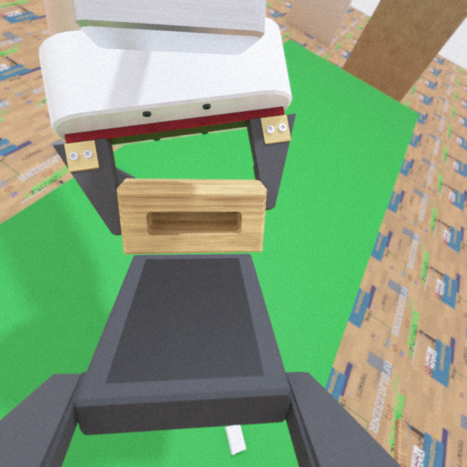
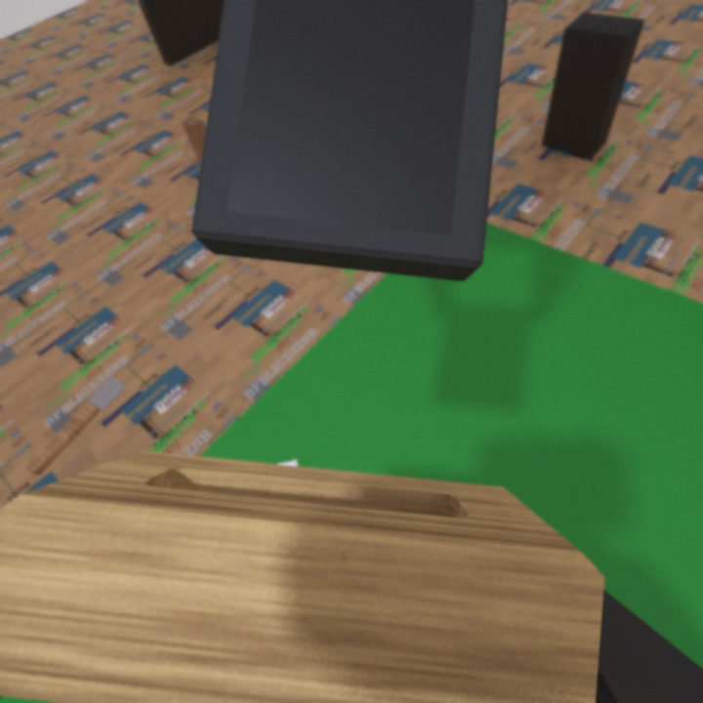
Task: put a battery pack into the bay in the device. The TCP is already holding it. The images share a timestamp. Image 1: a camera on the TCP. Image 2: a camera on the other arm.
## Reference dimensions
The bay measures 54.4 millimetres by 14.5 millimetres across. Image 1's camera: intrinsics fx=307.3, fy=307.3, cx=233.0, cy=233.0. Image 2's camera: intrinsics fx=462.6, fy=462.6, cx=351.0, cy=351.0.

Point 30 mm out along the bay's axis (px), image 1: [195, 245]
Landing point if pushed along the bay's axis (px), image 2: [314, 484]
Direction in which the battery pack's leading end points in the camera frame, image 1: [-0.09, -0.43, 0.90]
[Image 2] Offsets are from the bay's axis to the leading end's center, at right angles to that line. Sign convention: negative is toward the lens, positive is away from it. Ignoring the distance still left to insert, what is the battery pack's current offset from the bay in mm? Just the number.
4.0
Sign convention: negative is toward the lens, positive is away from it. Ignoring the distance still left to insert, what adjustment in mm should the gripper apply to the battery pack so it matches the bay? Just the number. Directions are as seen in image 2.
-4.0
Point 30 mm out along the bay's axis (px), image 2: [325, 322]
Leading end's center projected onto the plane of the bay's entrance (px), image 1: [193, 230]
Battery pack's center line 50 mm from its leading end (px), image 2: [366, 13]
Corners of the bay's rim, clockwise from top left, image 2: [138, 485], [174, 466], [453, 494], [471, 519]
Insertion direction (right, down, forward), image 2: [-0.09, 0.99, -0.04]
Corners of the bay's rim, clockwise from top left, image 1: [145, 211], [242, 211], [241, 234], [147, 235]
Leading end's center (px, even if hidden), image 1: [193, 265]
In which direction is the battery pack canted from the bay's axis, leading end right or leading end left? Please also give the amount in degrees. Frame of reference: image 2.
Left, 1°
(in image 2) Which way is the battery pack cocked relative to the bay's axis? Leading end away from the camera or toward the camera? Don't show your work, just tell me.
Toward
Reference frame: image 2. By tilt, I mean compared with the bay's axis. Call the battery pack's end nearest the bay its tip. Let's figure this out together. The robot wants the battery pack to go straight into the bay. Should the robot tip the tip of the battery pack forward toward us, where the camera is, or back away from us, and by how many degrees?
Back away from us, 2 degrees.
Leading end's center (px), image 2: [336, 260]
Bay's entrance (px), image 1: [195, 223]
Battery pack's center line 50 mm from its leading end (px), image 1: [189, 349]
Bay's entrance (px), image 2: [308, 490]
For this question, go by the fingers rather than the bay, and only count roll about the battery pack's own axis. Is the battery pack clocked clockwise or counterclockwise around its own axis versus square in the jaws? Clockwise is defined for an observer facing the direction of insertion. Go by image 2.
Counterclockwise
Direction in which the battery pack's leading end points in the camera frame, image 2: [-0.11, 0.99, -0.07]
